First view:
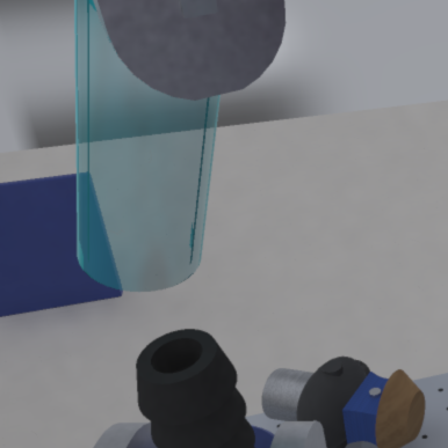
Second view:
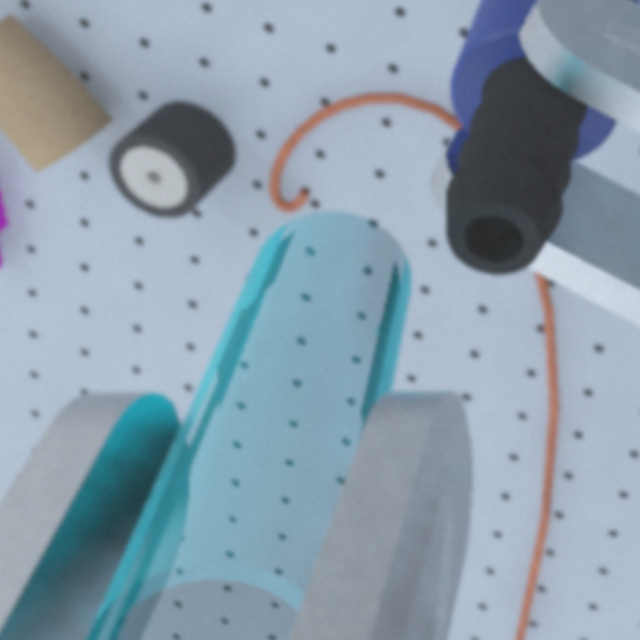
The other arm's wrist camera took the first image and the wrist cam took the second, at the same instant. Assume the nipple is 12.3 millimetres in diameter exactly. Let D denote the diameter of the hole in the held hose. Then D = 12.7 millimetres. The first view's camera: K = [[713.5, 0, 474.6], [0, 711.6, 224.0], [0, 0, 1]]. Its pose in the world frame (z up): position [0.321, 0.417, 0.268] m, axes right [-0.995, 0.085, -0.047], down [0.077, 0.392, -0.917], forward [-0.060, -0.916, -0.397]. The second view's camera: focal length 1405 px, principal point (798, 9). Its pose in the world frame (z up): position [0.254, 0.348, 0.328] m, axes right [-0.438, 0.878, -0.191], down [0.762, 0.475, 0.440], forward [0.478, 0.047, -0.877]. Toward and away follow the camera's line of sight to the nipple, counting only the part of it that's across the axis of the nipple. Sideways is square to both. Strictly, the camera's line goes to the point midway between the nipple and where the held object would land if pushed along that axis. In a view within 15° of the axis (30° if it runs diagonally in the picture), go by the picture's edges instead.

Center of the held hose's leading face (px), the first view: (141, 254)
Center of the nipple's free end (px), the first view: (176, 355)
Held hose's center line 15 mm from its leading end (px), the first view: (146, 162)
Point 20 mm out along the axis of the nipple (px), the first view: (130, 223)
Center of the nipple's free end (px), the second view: (493, 239)
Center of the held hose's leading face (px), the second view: (332, 281)
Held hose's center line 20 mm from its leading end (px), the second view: (299, 389)
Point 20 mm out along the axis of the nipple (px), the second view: (450, 386)
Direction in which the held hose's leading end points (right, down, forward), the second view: [-0.17, -0.27, 0.95]
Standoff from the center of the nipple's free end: 6.5 mm
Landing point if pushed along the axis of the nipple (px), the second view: (351, 237)
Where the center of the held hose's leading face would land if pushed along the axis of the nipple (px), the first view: (154, 291)
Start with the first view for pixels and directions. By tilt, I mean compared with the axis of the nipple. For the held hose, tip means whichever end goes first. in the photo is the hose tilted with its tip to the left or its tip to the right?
left
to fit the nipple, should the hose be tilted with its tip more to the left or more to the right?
right
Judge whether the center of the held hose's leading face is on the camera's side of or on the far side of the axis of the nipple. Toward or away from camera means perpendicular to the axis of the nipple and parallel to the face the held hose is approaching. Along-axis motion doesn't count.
Far side
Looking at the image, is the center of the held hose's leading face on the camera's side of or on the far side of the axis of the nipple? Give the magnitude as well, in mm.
14.4 mm to the far side
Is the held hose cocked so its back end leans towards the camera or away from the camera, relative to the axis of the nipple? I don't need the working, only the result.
Towards
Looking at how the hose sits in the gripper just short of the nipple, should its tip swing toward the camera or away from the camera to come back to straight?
Its tip should swing 10.7° toward the camera.
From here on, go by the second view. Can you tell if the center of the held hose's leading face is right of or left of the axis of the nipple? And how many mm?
13.4 mm left
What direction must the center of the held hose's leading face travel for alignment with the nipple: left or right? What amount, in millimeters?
13.4 mm right
